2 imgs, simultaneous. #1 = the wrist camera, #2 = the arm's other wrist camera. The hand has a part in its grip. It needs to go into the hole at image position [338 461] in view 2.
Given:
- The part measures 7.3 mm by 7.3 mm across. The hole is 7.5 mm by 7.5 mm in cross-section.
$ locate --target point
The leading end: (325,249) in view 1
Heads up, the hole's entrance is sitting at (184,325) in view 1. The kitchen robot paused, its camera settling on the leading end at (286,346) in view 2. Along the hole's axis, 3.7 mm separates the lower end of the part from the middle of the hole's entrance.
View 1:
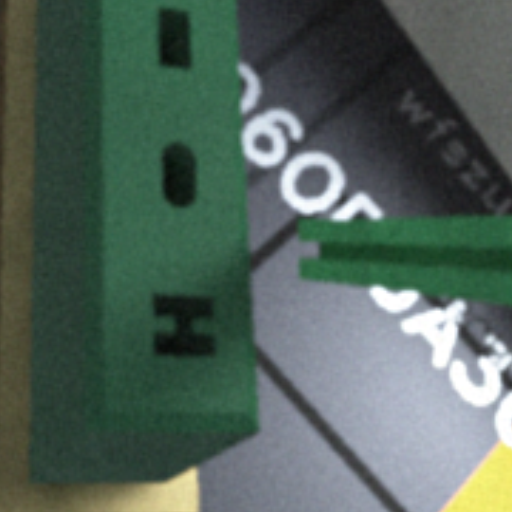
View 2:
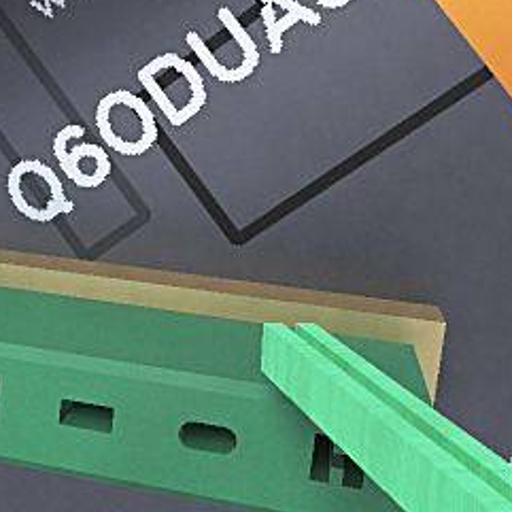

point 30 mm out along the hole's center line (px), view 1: (271,240)
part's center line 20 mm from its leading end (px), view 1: (398,252)
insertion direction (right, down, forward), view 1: [-0.32, 0.35, 0.88]
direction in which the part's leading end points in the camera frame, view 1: [-0.31, 0.00, 0.95]
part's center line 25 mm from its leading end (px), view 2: (352,401)
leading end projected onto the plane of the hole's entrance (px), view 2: (287,340)
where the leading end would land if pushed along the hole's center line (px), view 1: (314,258)
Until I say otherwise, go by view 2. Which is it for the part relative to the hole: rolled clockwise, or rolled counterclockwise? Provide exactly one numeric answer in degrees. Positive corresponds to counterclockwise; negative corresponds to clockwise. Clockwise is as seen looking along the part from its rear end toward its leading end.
4
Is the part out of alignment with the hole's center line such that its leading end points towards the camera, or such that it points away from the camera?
towards
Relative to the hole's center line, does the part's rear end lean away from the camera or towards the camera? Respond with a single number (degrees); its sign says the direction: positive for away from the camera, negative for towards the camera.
2
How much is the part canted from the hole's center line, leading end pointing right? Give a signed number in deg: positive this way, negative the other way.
-20
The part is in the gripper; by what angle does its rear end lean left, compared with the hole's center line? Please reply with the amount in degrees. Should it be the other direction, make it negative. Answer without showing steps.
-20
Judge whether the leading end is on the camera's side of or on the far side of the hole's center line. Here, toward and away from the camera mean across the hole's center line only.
camera's side
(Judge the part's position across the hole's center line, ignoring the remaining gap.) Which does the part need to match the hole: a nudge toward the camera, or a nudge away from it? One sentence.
It needs a nudge away from the camera.
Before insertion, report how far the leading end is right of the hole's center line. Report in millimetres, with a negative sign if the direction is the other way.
-8.0
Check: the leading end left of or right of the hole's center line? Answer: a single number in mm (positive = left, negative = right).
8.0
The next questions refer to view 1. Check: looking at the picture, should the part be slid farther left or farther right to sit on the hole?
Farther left
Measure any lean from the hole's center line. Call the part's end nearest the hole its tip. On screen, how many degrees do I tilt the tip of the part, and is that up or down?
20°, down
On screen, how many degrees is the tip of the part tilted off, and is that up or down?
20°, up
